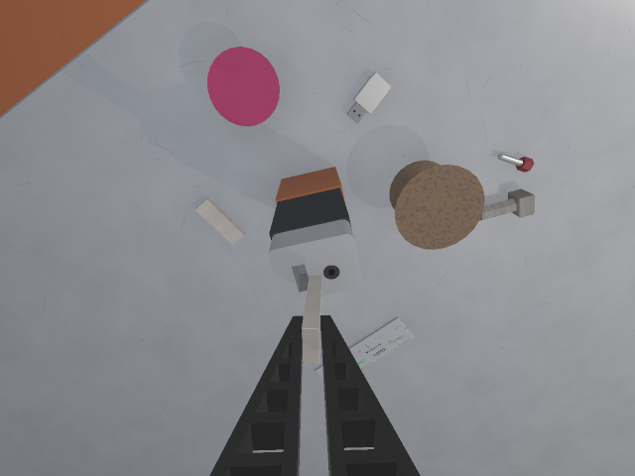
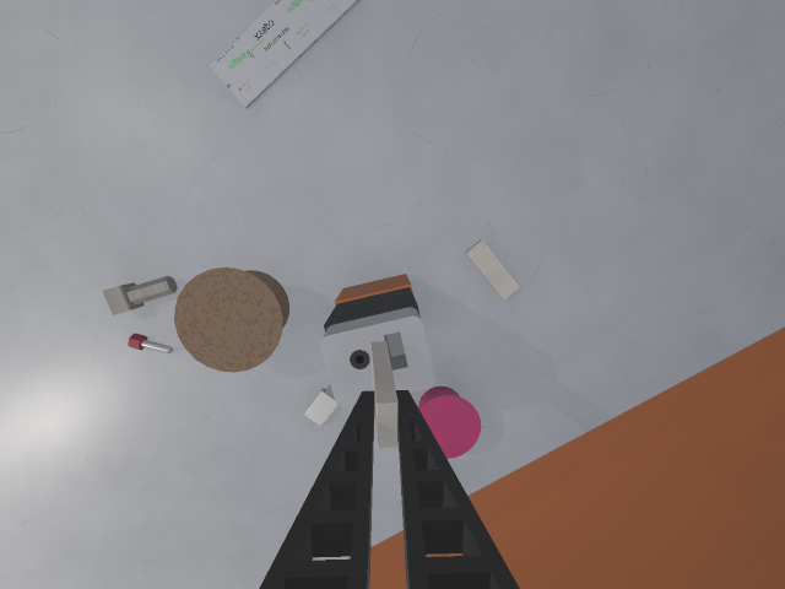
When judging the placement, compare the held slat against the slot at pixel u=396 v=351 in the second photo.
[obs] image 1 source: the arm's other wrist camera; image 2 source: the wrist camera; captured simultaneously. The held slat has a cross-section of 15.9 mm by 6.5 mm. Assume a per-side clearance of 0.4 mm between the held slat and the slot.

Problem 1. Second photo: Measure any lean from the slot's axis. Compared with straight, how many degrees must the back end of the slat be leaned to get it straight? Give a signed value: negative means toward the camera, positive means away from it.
-7°
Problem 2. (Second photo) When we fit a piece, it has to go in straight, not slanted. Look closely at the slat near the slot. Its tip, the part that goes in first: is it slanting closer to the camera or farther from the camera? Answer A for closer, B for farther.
A
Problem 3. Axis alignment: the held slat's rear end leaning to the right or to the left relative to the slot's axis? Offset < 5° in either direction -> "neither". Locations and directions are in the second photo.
neither
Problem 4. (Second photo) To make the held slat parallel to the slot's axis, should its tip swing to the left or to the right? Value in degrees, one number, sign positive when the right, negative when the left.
+3
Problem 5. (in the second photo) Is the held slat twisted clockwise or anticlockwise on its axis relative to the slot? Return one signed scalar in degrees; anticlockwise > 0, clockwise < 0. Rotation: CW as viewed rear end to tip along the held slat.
-12
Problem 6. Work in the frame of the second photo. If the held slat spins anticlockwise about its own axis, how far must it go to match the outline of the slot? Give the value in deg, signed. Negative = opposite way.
+12
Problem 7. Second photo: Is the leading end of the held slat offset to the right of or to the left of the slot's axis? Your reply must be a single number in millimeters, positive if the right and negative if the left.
-7.4
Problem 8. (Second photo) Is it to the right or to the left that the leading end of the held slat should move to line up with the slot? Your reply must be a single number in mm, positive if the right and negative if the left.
+7.4
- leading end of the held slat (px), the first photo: (315,289)
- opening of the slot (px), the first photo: (301,278)
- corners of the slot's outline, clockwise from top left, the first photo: (291,266), (304,264), (311,289), (298,292)
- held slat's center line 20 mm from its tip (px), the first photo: (313,308)
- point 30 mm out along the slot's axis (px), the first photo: (300,312)
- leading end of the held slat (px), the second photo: (379,359)
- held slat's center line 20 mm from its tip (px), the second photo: (382,381)
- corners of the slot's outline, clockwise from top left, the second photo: (383,335), (399,331), (408,366), (392,370)
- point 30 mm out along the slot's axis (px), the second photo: (398,375)
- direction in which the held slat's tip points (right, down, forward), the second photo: [-0.09, -0.30, 0.95]
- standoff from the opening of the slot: 10.6 mm
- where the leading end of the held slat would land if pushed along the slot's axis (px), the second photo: (379,351)
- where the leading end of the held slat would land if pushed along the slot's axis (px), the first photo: (315,278)
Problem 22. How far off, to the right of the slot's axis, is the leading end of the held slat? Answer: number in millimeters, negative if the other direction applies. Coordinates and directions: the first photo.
+7.4
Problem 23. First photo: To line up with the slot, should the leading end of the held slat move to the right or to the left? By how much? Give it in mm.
7.4 mm left
